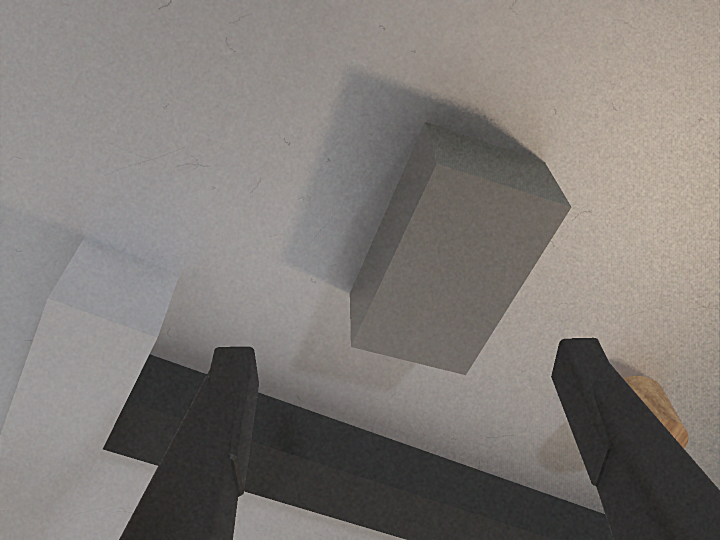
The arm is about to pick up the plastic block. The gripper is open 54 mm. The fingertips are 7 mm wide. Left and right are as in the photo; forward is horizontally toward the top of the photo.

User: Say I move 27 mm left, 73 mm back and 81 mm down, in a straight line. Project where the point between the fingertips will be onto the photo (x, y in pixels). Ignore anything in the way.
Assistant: (301, 351)

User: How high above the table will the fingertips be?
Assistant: 3 mm

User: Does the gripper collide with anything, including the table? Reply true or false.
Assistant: true

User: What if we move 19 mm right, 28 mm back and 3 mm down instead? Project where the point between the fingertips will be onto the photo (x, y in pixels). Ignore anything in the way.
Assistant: (489, 448)

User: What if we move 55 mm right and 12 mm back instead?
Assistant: (686, 402)
